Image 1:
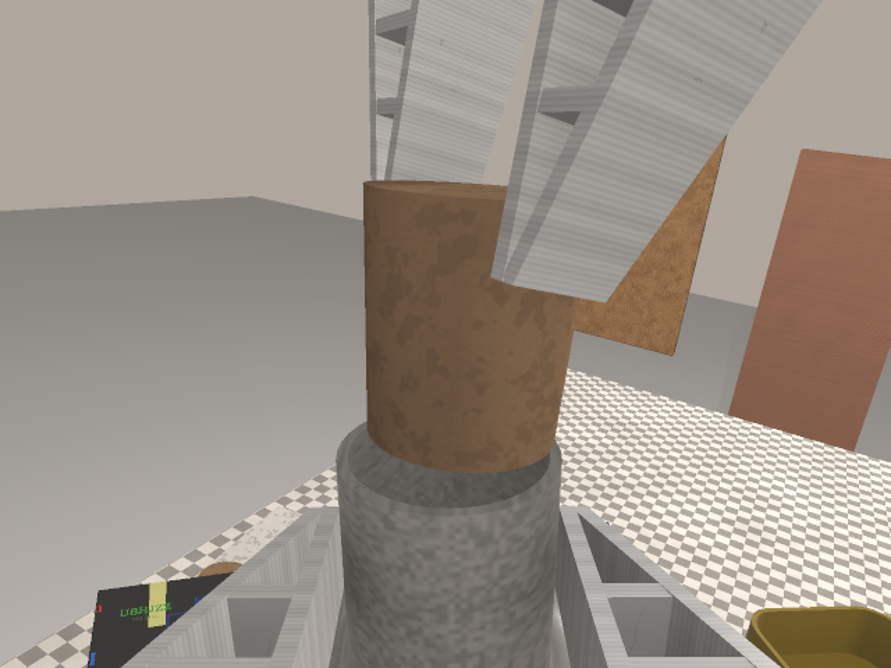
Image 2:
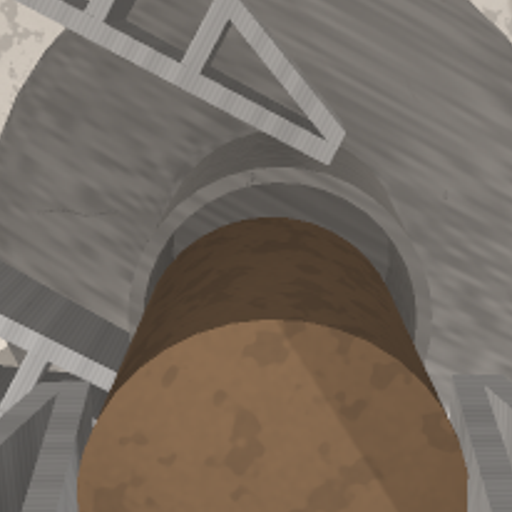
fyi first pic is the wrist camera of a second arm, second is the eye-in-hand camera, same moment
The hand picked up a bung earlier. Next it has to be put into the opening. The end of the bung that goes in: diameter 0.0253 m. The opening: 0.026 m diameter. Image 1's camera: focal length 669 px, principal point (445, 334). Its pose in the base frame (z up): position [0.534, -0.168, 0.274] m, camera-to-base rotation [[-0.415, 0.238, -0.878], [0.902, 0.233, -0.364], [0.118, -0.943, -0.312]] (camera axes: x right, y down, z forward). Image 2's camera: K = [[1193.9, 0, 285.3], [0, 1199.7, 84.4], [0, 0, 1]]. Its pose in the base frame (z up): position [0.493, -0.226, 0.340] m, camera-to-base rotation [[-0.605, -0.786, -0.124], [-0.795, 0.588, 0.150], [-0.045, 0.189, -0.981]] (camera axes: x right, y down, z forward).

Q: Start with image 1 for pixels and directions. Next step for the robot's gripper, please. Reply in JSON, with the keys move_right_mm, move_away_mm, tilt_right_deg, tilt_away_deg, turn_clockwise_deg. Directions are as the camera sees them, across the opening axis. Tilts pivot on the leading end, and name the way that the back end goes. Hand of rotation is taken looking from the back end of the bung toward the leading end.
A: {"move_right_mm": -1.5, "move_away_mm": 0.1, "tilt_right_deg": -4, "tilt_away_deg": -3, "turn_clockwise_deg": 0}
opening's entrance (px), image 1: (448, 450)
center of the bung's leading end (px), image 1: (460, 428)
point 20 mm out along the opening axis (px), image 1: (448, 302)
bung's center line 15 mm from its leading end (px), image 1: (469, 315)
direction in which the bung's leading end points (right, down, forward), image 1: [-0.07, 0.96, 0.27]
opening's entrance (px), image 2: (279, 318)
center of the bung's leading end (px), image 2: (271, 341)
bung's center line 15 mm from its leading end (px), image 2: (271, 412)
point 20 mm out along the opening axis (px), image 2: (278, 387)
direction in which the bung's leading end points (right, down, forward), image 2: [-0.02, -0.17, 0.99]
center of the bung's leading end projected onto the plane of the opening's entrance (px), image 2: (271, 332)
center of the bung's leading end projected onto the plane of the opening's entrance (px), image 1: (460, 450)
